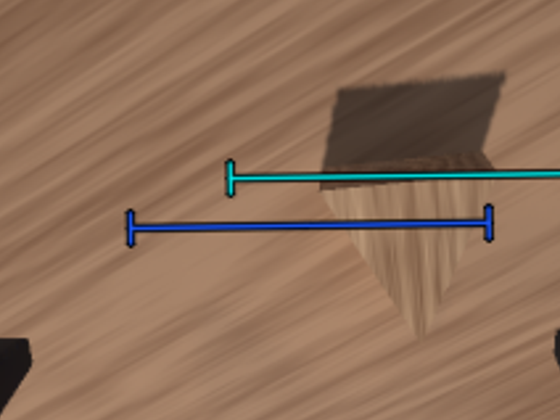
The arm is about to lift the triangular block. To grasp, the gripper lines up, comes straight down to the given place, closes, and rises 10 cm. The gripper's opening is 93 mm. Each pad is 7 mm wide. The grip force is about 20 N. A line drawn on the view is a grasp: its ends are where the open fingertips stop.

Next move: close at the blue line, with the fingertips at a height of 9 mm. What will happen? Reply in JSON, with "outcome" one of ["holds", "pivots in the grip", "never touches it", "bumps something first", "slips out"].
{"outcome": "holds"}
